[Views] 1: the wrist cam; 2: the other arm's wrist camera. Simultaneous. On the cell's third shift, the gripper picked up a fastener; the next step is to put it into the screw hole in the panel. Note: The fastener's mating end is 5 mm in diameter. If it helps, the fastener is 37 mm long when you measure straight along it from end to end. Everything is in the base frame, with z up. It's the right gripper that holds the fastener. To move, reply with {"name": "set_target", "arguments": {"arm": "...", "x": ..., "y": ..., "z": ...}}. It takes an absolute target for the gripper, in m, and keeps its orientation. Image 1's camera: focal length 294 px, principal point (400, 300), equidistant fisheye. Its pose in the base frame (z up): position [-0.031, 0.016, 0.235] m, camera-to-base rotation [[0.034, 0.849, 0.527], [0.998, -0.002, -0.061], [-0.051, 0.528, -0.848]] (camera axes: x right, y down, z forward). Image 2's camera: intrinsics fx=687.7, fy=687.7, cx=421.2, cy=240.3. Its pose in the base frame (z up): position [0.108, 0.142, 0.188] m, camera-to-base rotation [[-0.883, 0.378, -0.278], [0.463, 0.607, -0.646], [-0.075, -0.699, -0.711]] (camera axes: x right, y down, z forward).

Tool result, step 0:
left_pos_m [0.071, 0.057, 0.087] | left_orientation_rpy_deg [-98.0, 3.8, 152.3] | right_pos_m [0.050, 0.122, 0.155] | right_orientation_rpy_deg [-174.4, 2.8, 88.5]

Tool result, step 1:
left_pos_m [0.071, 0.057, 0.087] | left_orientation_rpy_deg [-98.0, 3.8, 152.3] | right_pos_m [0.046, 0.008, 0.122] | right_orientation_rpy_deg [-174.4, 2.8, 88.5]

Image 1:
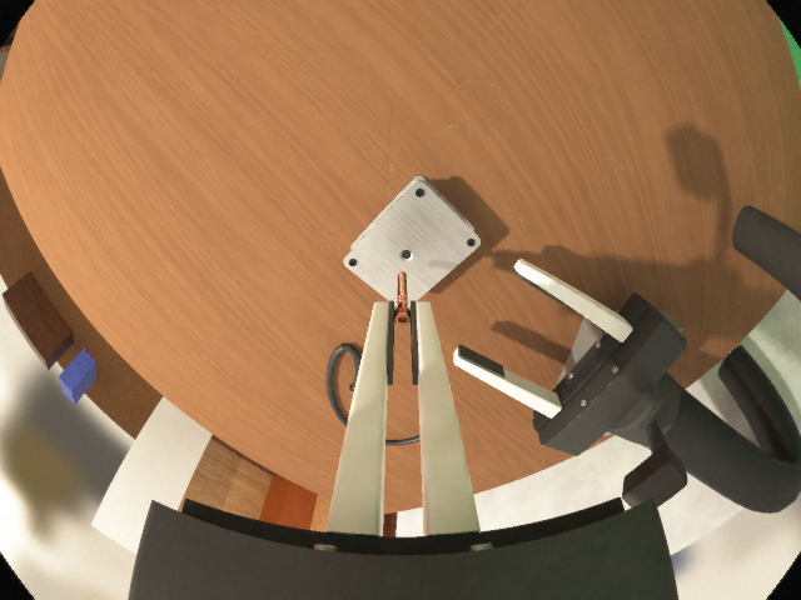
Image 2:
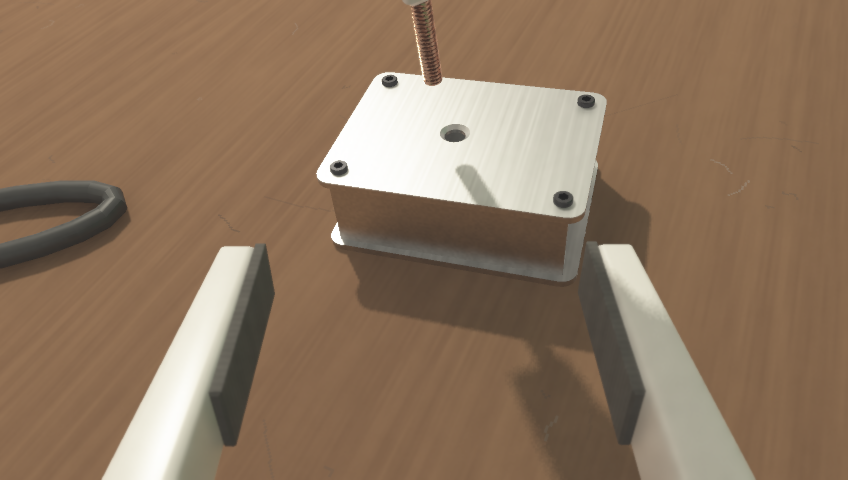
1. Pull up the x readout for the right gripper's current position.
0.046 m
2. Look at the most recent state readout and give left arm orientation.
[-98.0, 3.8, 152.3]
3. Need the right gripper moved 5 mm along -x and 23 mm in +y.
{"name": "set_target", "arguments": {"arm": "right", "x": 0.041, "y": 0.031, "z": 0.122}}
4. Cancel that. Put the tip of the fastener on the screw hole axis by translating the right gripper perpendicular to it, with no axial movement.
{"name": "set_target", "arguments": {"arm": "right", "x": 0.042, "y": 0.010, "z": 0.122}}
